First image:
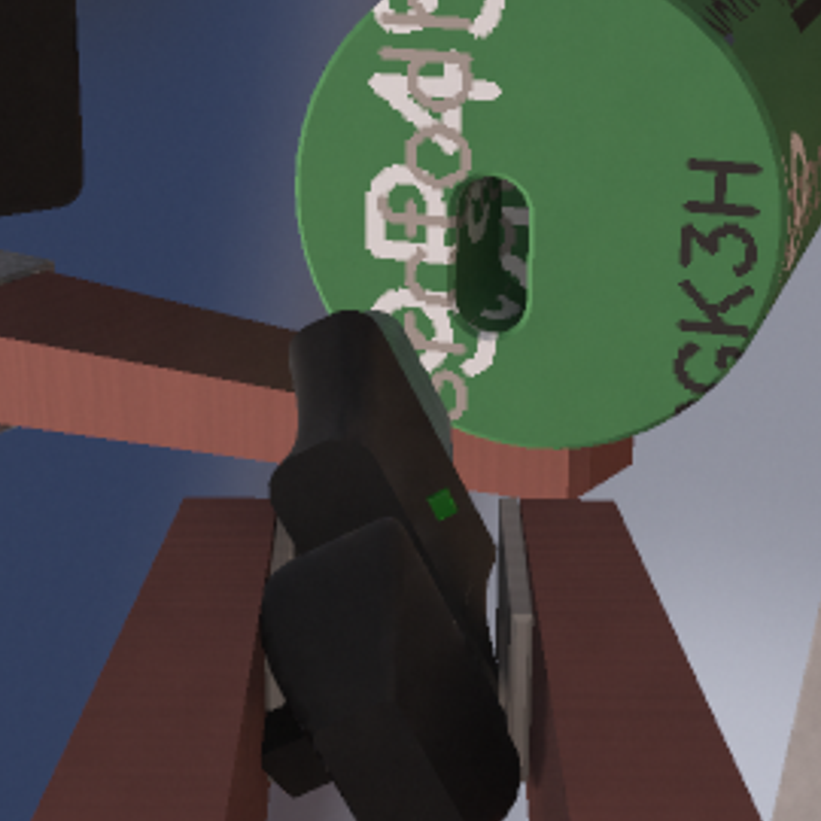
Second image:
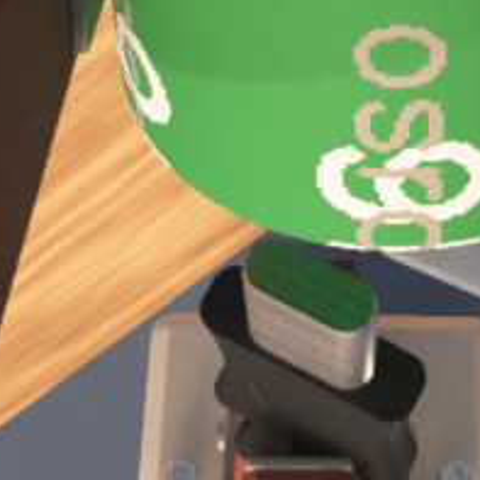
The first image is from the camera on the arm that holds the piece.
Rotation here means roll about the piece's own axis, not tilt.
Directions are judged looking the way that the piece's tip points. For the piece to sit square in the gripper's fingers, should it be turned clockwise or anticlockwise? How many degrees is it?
26.9° clockwise

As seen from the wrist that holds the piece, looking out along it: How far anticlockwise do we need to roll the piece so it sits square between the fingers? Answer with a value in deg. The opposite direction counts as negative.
-26.9

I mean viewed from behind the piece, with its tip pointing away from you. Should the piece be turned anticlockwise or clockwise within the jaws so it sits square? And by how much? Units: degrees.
26.9° clockwise

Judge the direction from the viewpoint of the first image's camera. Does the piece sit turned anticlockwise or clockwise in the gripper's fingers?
anticlockwise

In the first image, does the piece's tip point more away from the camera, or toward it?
away
